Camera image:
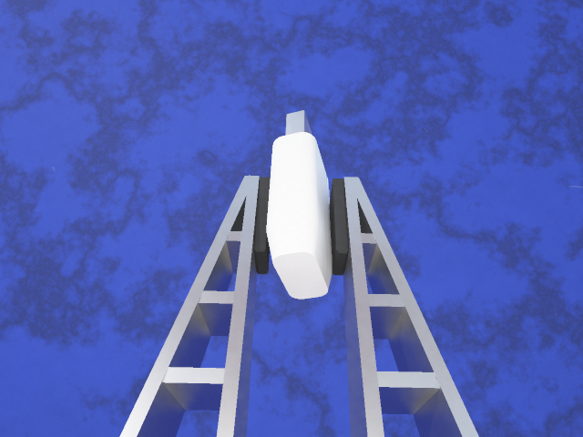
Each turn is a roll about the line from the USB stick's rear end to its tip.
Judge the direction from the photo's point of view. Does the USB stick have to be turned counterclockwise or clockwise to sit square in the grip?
Clockwise

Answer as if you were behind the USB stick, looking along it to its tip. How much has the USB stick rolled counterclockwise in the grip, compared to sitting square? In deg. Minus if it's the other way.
16
